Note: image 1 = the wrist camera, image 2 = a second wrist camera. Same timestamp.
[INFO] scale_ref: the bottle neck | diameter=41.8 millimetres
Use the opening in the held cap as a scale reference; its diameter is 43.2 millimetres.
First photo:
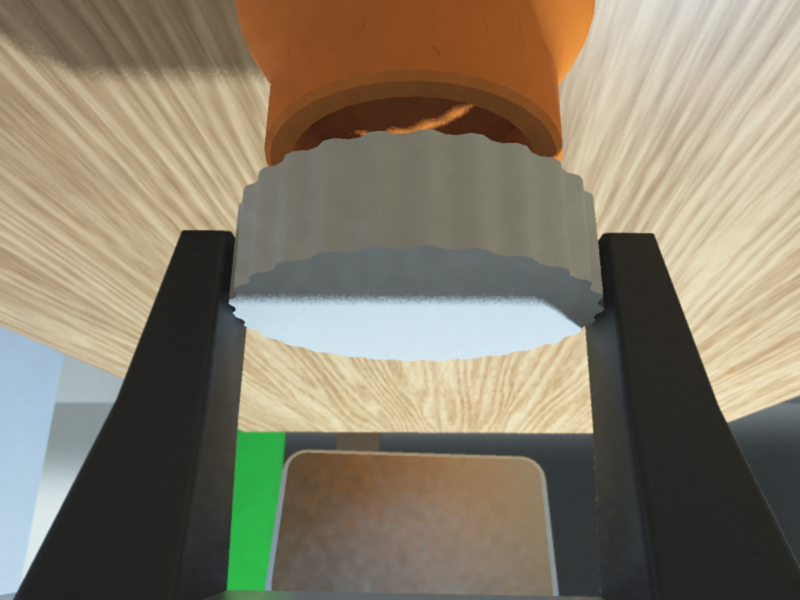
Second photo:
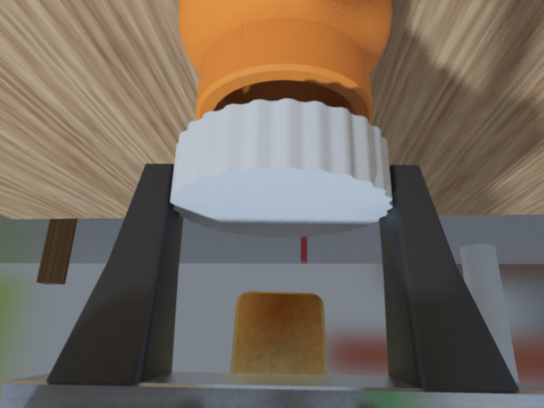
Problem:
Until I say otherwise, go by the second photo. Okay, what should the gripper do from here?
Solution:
It's lined up and straight, so push it straight on.
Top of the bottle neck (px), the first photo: [412, 171]
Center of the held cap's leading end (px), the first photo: [415, 228]
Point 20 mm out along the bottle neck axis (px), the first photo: [411, 303]
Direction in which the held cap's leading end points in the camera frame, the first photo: [0.01, -0.95, 0.32]
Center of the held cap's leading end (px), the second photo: [281, 158]
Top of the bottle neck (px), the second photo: [283, 125]
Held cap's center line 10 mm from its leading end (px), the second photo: [280, 199]
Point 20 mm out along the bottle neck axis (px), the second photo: [283, 203]
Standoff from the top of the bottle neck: 9 mm
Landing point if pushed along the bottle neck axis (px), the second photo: [281, 125]
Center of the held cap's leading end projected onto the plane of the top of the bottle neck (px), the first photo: [416, 171]
